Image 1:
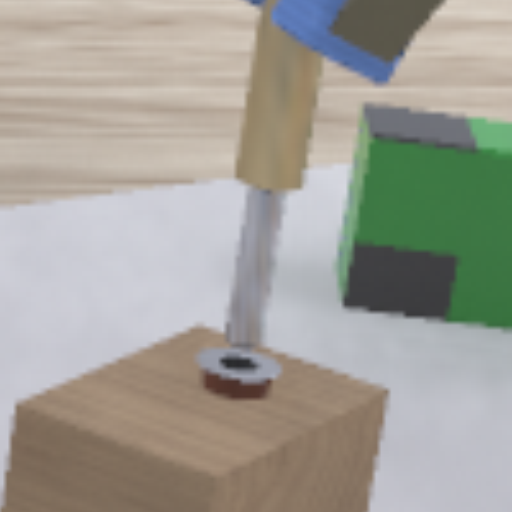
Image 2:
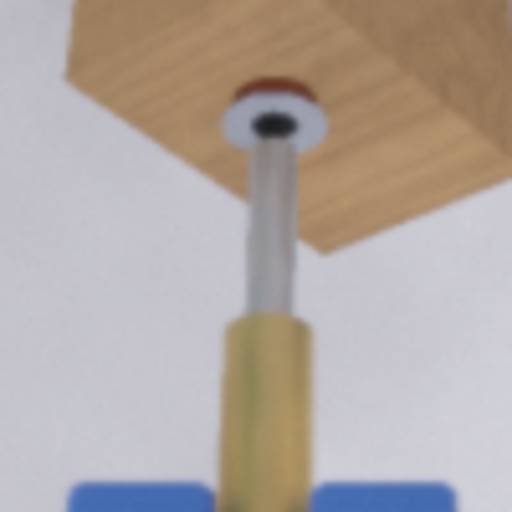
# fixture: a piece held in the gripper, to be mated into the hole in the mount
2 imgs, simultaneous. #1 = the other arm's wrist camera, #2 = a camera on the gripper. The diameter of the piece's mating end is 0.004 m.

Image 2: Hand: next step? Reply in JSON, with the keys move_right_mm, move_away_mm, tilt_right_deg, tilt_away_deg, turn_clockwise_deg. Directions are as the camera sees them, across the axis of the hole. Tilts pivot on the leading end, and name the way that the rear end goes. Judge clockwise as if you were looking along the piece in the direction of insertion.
{"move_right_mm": 0.0, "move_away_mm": 0.1, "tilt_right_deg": 0, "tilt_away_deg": 0, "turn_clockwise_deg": 0}
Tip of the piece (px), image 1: (242, 344)
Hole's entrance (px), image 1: (238, 364)
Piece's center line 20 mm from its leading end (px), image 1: (271, 161)
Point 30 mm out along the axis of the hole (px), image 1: (283, 88)
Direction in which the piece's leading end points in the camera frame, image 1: [-0.14, 0.94, 0.29]
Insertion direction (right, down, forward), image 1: [-0.15, 0.94, 0.30]
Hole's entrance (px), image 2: (274, 125)
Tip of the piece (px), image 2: (273, 146)
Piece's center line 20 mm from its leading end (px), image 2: (268, 357)
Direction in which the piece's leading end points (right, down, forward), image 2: [0.00, -0.79, 0.62]
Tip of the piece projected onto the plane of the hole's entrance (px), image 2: (274, 125)
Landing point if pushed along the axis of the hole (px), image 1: (239, 364)
